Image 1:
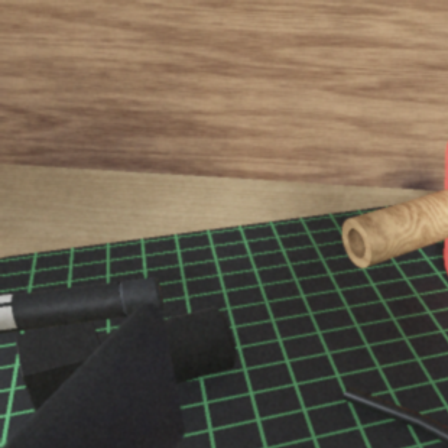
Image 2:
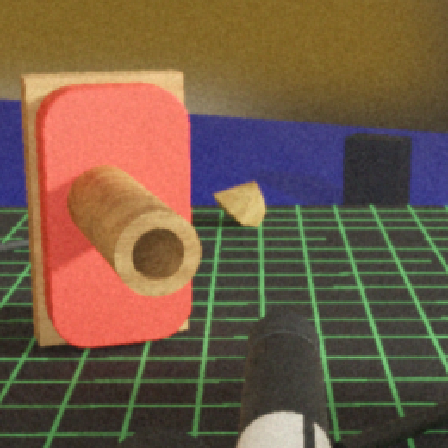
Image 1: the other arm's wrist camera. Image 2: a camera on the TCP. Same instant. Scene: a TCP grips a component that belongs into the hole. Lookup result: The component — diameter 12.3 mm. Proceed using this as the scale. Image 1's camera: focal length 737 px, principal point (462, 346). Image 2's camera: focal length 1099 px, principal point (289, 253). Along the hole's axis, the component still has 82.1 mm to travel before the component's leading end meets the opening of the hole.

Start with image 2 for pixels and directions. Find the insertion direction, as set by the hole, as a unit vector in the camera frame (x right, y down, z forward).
[-0.36, -0.25, 0.90]
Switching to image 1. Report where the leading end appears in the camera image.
(160, 294)
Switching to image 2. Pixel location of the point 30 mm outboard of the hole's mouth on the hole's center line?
(194, 289)
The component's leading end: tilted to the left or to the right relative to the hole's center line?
right
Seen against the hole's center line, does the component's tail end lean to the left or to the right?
left
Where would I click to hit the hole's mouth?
(158, 254)
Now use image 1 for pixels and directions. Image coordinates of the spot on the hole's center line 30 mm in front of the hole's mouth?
(293, 264)
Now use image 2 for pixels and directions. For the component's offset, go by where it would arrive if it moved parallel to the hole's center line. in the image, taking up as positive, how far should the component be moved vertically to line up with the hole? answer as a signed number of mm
-5.4 mm
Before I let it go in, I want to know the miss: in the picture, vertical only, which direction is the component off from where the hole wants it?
Up
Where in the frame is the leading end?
(283, 343)
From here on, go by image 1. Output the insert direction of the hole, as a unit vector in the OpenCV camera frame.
[0.75, -0.35, 0.56]
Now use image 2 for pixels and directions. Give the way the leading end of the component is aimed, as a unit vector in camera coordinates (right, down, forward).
[0.00, -0.25, 0.97]
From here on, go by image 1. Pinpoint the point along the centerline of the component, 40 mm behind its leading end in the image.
(33, 310)
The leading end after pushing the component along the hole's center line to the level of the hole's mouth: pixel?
(356, 231)
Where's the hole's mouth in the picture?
(356, 243)
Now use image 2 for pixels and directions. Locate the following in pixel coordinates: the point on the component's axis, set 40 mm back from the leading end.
(283, 441)
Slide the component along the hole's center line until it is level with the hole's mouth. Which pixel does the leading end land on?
(159, 232)
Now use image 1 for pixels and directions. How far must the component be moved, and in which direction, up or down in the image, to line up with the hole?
4.5 mm down
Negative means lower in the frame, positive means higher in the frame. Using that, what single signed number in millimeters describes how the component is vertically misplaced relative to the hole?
+4.5 mm
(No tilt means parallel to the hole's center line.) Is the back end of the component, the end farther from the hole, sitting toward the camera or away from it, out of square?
Away from it
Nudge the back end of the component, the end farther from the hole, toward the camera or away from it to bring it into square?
Toward the camera
